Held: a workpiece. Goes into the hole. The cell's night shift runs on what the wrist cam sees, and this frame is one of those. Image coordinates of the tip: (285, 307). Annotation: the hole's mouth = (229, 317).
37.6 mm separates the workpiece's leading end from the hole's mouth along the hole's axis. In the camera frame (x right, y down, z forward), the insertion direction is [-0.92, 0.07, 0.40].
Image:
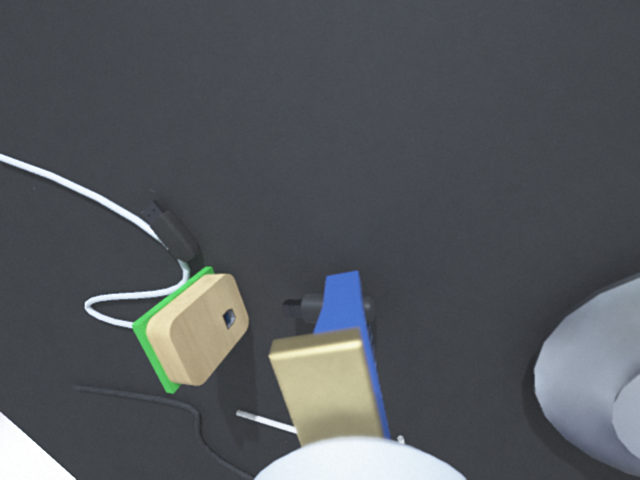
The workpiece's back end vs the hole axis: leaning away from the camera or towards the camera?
Away
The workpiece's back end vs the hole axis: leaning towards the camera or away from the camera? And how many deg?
3° away
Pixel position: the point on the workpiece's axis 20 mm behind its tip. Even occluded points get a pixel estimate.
(320, 308)
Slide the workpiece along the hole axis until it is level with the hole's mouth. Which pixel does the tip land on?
(230, 306)
